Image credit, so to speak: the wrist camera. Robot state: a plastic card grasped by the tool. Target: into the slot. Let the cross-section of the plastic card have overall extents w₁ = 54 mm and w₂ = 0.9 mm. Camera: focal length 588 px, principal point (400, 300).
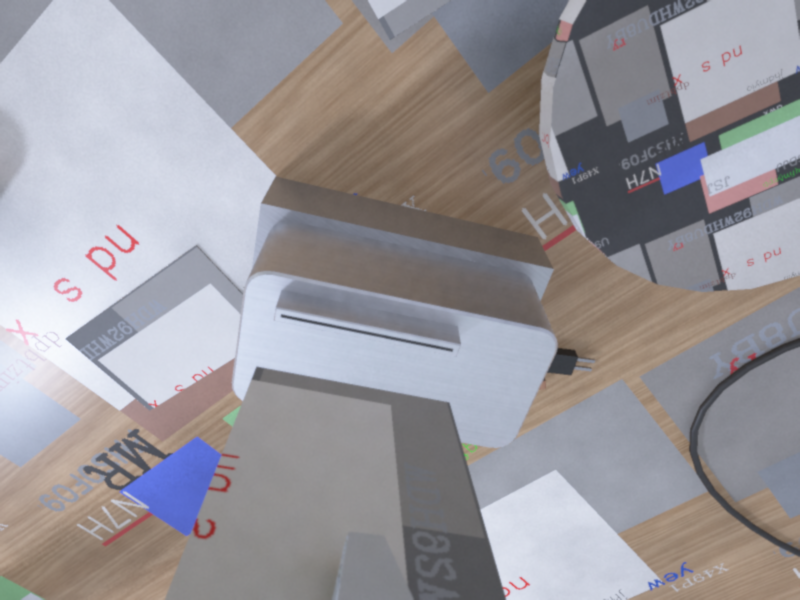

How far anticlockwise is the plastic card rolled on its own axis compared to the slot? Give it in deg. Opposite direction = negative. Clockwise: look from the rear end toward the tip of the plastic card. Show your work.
Across its tip, its midline runs from (261, 368) to (444, 402)
Matched to the slot, that would run from (261, 368) to (444, 402)
So it's rolled about 0°
Answer: 0
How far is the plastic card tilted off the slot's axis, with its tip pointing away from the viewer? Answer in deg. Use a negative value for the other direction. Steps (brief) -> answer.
Tip at (354, 385)
50 mm back along its center line: (351, 504)
If it were straight, that would be at (339, 542)
The difference has a component of 34.2 px toward the viewer
At about 3.38 px/mm, that's 34.2 / 3.38 = 10.1 mm
Its rear end leans asin(10.1 / 50) = 12° that way, so its tip points away from the viewer
Answer: 12
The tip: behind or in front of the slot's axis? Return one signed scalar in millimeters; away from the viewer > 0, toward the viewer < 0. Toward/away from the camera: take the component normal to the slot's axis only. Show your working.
Tip at (354, 385), slot at (368, 333)
Gap along the axis ≈ 23.6 mm
Pushed straight in, it lands at (359, 337)
Its miss has a component of 4.9 px away from the viewer
Scale that way ≈ 2.69 px/mm
Offset = 4.9 / 2.69 = 1.8 mm
Answer: 1.8
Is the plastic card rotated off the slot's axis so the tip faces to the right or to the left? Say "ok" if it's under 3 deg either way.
ok
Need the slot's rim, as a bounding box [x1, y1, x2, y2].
[283, 314, 450, 351]
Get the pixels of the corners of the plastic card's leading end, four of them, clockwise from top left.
(261, 366), (444, 401), (443, 403), (261, 369)
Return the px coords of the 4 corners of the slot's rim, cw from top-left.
(284, 314), (450, 348), (449, 351), (283, 318)
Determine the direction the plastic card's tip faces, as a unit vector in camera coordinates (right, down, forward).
[-0.06, -0.32, 0.94]
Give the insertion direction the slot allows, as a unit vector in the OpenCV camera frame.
[-0.01, -0.51, 0.86]
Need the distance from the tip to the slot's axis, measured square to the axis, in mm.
3.2 mm
